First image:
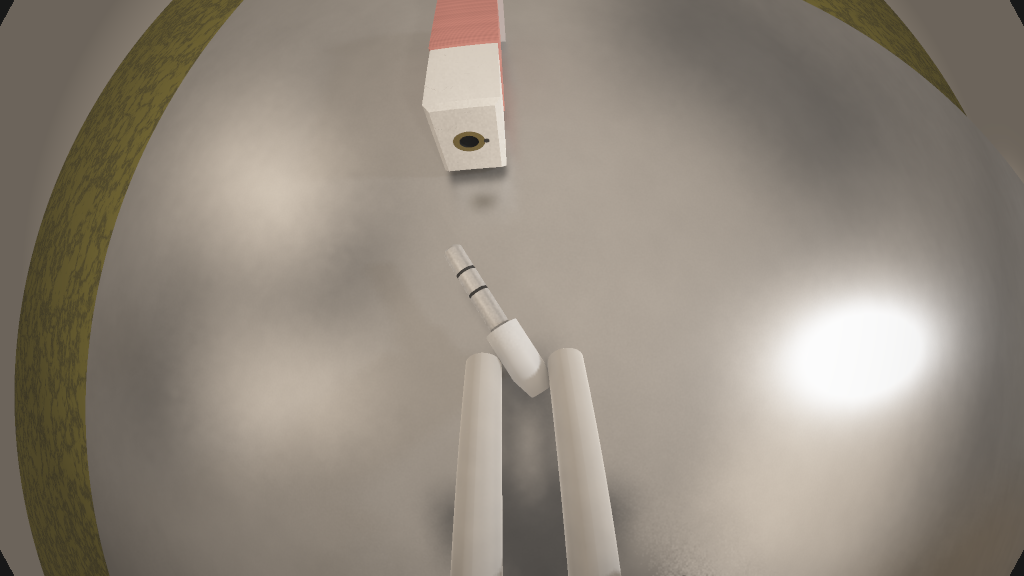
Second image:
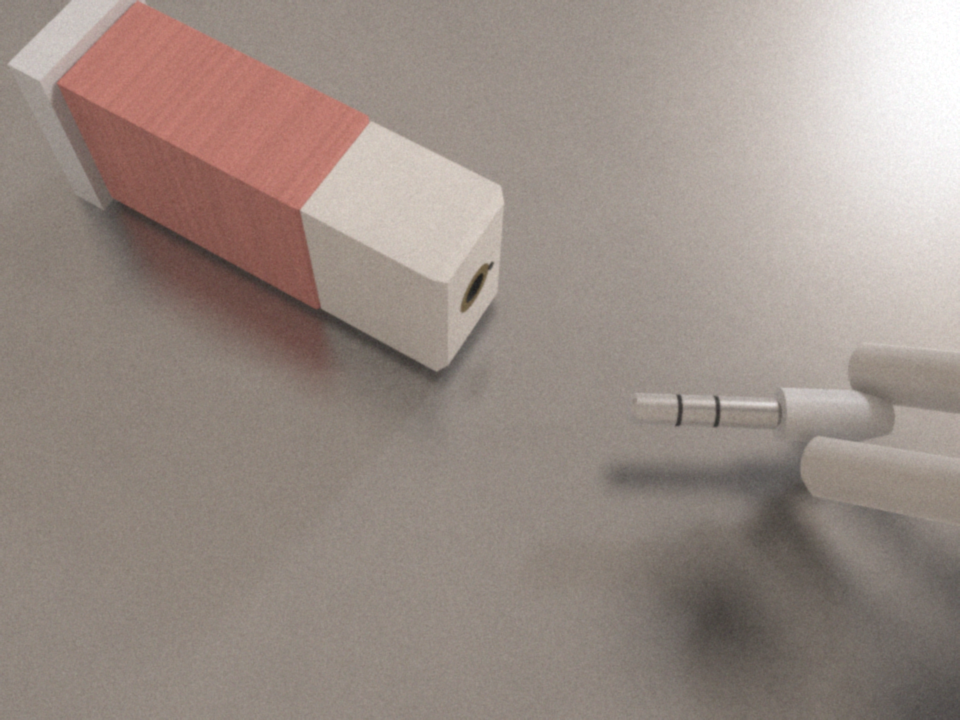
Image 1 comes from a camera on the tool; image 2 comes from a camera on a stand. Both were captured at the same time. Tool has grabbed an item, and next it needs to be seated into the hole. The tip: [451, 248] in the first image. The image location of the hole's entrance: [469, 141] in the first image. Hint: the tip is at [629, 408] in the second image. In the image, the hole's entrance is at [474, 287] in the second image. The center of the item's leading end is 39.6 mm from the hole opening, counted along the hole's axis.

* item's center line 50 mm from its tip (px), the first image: [537, 385]
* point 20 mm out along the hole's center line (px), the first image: [468, 188]
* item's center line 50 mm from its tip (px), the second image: [877, 417]
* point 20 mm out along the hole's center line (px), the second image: [559, 332]
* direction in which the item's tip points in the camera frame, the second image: [-1.00, -0.04, -0.03]
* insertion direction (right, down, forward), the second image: [-0.86, -0.46, 0.21]
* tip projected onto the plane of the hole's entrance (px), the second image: [459, 317]
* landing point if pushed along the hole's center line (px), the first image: [453, 148]

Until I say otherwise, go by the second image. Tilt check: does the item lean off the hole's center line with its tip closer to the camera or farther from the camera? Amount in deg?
closer, 15 deg

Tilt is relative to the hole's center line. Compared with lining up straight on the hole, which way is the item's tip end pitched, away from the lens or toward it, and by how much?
Toward the lens, 15°

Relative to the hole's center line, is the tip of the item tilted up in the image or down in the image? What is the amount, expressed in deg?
down, 26 deg

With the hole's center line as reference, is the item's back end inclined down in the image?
no

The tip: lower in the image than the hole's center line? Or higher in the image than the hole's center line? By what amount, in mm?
lower, 7.0 mm

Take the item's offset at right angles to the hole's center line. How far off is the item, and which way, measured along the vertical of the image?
7.0 mm toward the bottom
